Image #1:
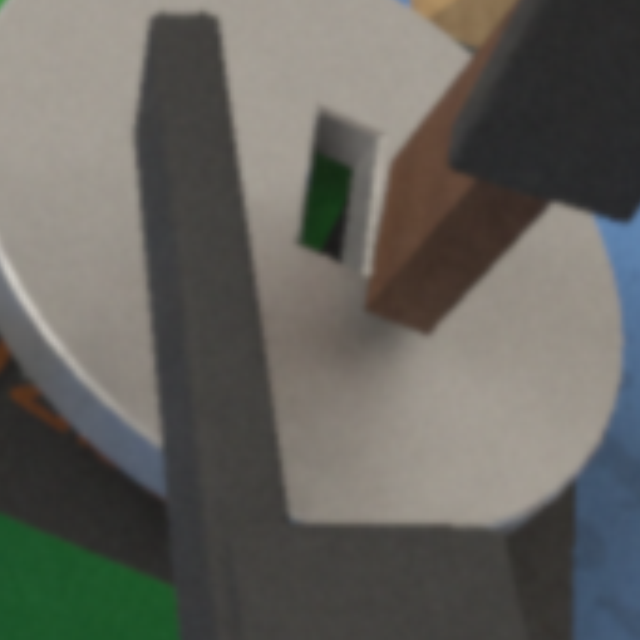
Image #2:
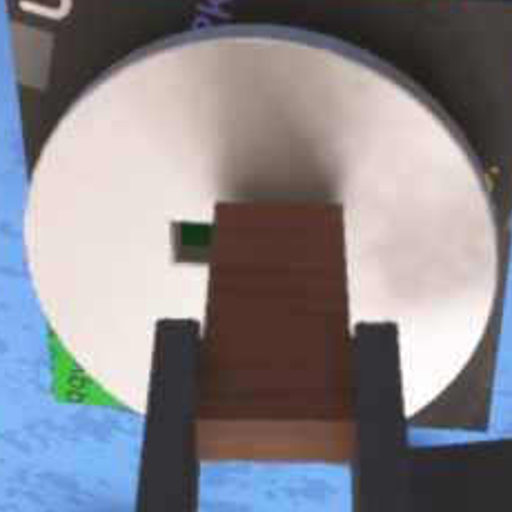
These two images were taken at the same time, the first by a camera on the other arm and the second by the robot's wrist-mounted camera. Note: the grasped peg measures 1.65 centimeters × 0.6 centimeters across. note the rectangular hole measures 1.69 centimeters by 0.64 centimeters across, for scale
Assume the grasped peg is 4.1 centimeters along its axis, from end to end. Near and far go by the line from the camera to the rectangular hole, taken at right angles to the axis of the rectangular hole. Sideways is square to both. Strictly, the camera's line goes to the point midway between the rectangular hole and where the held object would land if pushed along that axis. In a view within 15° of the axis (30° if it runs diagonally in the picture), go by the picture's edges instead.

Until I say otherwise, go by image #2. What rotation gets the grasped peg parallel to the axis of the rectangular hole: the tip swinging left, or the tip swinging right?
Right

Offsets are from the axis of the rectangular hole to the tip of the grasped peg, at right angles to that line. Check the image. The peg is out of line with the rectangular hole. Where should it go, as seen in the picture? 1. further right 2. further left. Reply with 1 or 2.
2

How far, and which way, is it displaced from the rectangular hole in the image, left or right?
4.7 mm right

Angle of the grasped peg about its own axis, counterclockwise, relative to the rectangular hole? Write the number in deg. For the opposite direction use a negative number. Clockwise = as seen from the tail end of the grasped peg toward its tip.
-1

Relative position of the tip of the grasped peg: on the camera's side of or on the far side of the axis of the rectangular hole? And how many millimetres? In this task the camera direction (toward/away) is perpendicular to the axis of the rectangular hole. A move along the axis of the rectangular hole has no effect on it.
7.0 mm to the camera's side

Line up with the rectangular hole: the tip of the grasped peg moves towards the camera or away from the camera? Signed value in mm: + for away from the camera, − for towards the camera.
7.0

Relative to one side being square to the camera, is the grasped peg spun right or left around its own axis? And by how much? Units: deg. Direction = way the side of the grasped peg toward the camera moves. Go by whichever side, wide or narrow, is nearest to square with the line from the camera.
0 degrees

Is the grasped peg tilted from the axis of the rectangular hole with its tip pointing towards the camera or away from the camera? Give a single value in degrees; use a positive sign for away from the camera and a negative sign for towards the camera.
-3

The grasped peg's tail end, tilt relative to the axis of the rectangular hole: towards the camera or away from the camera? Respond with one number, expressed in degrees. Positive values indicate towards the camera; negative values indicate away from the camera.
-3
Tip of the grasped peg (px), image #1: (408, 246)
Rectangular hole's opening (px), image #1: (342, 186)
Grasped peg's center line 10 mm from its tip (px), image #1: (459, 186)
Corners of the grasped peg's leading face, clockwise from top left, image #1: (390, 161), (451, 185), (428, 336), (363, 310)
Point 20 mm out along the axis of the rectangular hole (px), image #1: (457, 48)
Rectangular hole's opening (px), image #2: (235, 247)
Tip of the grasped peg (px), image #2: (278, 222)
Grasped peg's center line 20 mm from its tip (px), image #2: (277, 317)
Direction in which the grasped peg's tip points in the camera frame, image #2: [-0.03, -0.63, 0.78]
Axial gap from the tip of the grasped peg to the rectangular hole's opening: 2.7 mm
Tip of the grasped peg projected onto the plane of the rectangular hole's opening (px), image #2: (281, 212)
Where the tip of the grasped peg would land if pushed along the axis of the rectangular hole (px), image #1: (393, 262)
